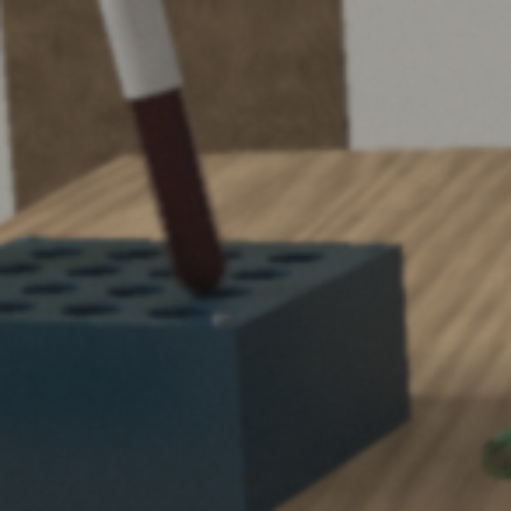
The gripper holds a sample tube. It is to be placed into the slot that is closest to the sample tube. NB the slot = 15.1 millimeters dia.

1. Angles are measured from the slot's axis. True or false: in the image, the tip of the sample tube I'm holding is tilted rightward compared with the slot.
True
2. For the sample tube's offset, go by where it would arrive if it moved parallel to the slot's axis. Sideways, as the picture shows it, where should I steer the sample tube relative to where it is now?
Further right
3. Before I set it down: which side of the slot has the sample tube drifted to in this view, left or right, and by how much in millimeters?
Left, 3.4 millimeters
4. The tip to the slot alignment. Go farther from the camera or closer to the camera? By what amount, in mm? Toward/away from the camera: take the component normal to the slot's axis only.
Can't tell exactly from this view: somewhere between 9.0 mm closer and 11.0 mm farther. A closer look or another angle would help.
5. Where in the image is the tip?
(207, 294)
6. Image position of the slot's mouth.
(221, 292)
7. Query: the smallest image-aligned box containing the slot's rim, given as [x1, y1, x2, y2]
[190, 286, 252, 298]
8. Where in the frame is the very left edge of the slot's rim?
(190, 294)
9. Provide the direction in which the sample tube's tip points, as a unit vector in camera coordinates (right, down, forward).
[0.23, 0.95, 0.19]
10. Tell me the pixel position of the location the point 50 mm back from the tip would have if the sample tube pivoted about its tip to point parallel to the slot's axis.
(194, 89)
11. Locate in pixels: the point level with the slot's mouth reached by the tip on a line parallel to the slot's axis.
(207, 295)
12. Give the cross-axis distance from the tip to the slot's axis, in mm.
4.7 mm
